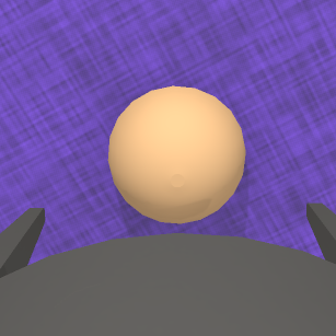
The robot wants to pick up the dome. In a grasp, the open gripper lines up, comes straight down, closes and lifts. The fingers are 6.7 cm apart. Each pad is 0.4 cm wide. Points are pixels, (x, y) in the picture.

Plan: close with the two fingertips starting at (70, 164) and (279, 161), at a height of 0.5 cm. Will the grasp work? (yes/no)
yes
